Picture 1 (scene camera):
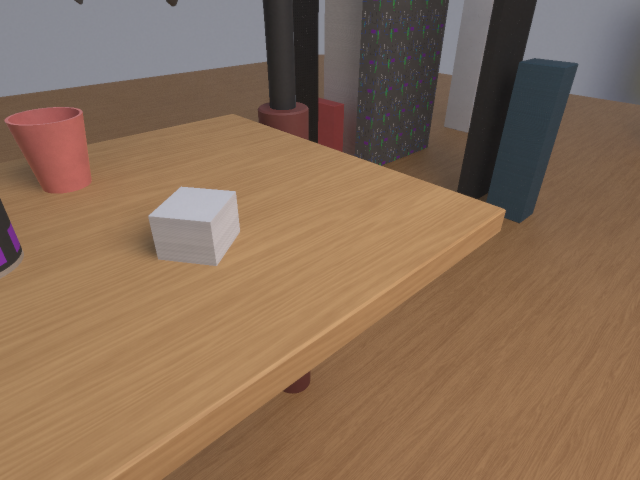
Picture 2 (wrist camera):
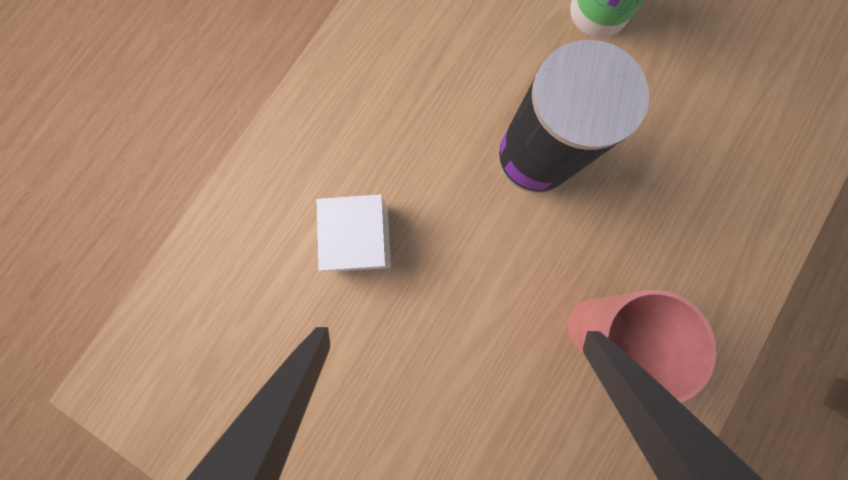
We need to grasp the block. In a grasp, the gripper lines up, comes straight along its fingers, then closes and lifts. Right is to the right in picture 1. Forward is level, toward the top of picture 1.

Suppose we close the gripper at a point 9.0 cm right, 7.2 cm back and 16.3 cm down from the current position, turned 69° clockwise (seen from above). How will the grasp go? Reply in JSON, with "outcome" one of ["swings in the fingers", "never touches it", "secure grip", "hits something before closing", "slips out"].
{"outcome": "slips out"}
